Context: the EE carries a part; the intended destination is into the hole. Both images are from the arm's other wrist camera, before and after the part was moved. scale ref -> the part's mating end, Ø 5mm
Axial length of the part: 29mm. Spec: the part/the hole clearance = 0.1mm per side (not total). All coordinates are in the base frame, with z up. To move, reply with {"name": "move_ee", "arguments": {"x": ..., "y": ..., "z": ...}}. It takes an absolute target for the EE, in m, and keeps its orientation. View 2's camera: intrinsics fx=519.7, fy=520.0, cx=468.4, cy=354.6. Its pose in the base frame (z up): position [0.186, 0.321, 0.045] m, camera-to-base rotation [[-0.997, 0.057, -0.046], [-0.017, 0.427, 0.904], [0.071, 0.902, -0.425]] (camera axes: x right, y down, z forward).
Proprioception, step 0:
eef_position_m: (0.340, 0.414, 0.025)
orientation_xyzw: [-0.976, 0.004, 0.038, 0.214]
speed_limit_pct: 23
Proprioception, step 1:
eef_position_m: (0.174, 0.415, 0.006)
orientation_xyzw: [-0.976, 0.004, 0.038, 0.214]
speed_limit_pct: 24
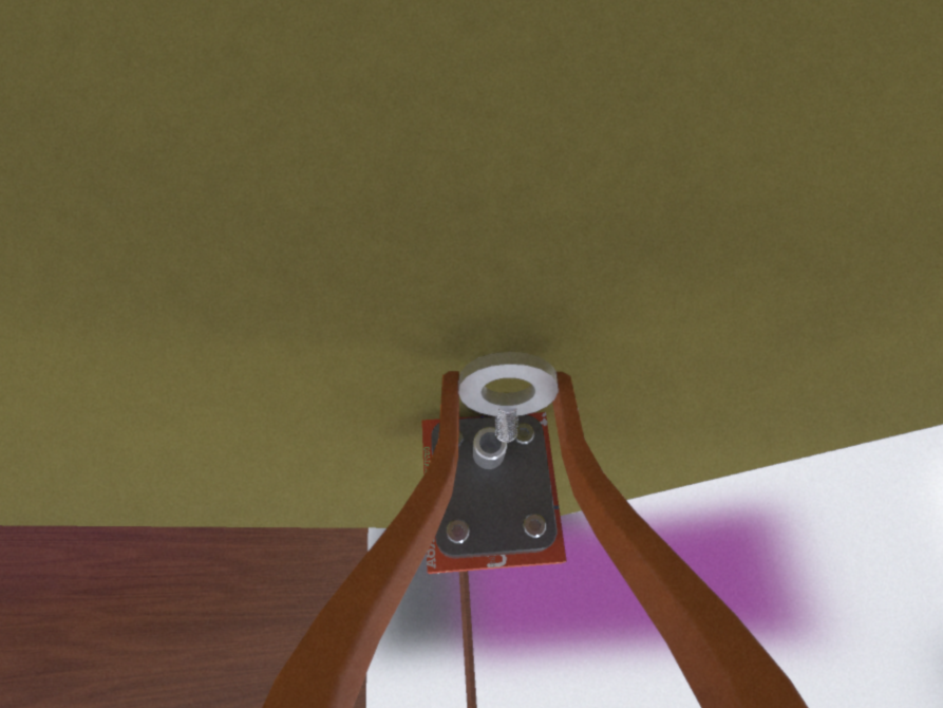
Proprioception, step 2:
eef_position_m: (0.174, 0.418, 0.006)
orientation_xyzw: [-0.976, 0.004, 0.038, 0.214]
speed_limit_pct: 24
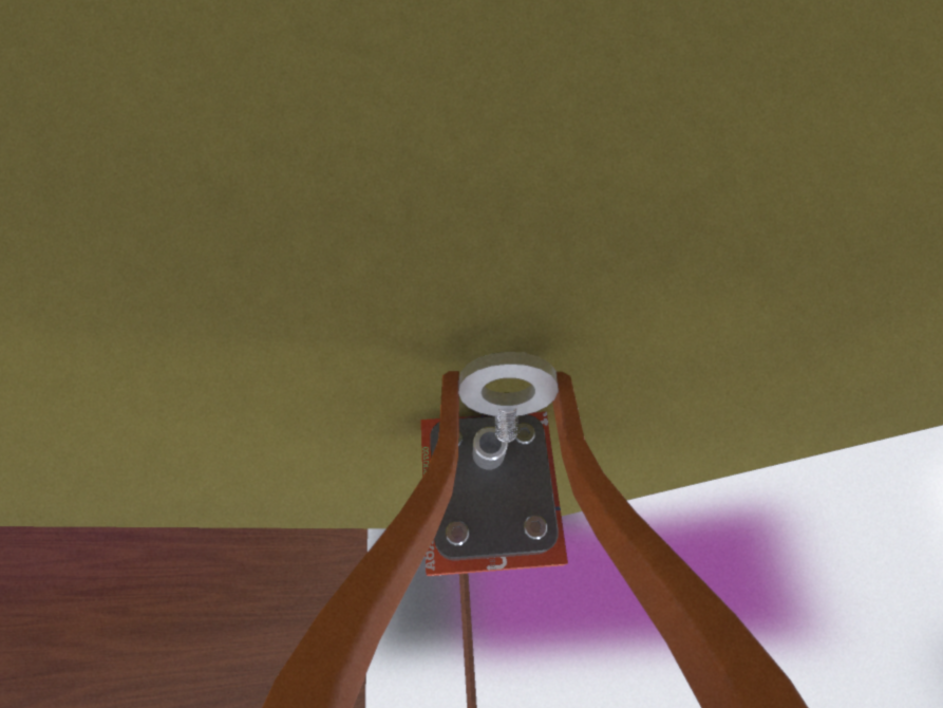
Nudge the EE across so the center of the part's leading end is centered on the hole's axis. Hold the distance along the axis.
{"name": "move_ee", "arguments": {"x": 0.177, "y": 0.418, "z": 0.006}}
